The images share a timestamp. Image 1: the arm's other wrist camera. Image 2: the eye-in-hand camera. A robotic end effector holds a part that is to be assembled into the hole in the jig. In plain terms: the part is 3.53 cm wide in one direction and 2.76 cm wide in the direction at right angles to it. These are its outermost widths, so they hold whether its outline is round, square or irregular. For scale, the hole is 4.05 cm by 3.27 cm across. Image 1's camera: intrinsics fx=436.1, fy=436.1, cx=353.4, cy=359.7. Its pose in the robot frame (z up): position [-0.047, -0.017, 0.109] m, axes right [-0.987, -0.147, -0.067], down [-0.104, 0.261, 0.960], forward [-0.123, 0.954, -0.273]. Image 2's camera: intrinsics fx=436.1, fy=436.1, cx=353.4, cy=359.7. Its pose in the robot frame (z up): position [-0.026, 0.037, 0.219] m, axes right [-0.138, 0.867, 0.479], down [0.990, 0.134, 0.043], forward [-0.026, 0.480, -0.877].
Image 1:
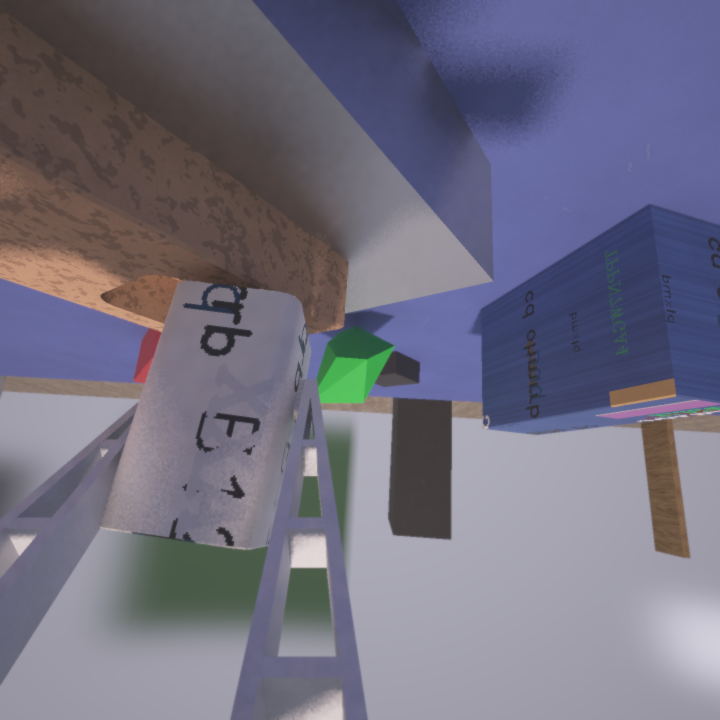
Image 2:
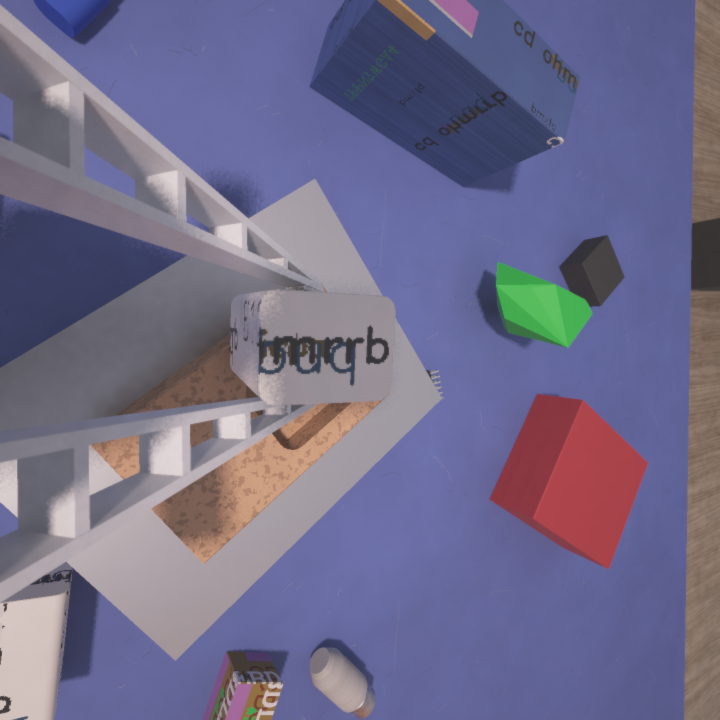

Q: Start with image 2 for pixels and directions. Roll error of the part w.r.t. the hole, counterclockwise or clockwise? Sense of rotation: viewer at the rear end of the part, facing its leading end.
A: clockwise

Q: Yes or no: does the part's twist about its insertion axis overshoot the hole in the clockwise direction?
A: Yes

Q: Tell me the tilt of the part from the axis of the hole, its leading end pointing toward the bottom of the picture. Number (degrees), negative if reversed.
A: -5

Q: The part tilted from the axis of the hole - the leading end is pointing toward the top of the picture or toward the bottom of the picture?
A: up

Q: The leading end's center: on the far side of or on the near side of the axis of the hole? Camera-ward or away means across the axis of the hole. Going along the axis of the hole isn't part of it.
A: near side

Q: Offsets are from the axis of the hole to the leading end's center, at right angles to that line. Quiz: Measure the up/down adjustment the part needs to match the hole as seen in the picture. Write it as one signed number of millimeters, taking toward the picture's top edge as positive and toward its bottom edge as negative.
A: -18.0 mm

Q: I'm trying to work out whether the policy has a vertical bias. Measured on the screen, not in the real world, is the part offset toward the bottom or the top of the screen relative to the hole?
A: Top

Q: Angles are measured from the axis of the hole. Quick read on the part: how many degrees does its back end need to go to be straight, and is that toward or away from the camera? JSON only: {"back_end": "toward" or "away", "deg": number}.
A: {"back_end": "away", "deg": 5}

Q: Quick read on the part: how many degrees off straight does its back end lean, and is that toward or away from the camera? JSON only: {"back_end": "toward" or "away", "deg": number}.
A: {"back_end": "toward", "deg": 5}
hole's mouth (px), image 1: (193, 313)
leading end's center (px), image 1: (252, 322)
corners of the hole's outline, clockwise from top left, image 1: (91, 298), (158, 269), (286, 327), (217, 342)
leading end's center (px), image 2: (282, 336)
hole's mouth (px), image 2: (307, 389)
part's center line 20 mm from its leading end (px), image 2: (297, 340)
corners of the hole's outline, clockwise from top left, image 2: (238, 389), (323, 323), (366, 389), (290, 457)
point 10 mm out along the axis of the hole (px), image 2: (317, 392)
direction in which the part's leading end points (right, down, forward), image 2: [-0.39, -0.11, 0.91]
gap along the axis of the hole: 5.9 mm
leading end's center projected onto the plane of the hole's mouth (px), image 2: (276, 336)
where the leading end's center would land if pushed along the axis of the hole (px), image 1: (255, 300)

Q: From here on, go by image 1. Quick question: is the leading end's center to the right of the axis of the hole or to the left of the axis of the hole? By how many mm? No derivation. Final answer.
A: 14.9 mm right

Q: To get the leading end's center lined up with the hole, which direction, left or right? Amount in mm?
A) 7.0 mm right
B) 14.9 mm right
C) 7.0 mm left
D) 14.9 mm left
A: D
